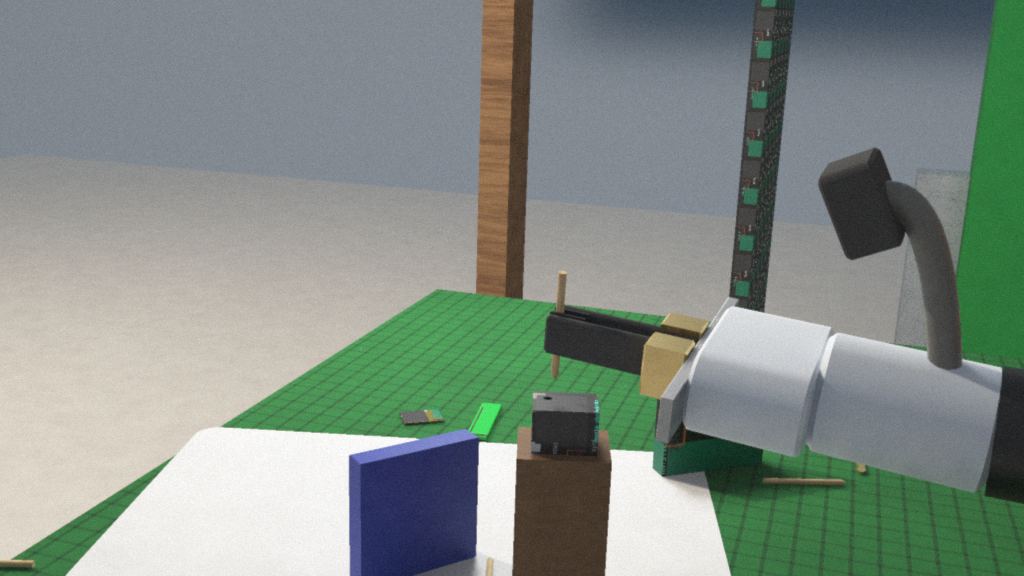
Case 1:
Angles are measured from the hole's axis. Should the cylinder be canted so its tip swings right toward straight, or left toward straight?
Right
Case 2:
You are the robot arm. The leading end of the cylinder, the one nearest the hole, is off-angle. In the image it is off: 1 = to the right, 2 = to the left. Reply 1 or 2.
2
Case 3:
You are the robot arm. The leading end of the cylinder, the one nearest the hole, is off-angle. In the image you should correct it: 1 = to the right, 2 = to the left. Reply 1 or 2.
1
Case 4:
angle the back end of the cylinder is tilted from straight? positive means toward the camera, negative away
+9°
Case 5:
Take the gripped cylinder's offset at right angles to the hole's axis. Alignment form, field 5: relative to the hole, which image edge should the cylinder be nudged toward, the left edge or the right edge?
Left edge
